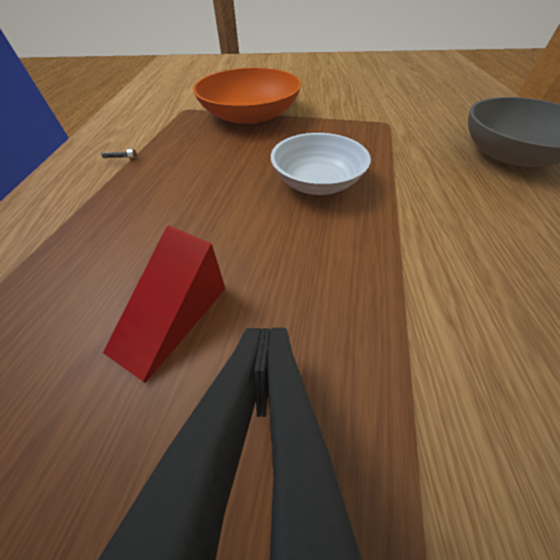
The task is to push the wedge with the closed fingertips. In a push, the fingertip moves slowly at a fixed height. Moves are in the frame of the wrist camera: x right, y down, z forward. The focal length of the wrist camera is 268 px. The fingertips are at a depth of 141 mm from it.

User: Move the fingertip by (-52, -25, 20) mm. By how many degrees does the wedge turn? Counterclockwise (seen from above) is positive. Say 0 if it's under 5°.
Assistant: 0

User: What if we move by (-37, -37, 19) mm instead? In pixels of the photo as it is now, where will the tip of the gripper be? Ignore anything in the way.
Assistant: (205, 276)
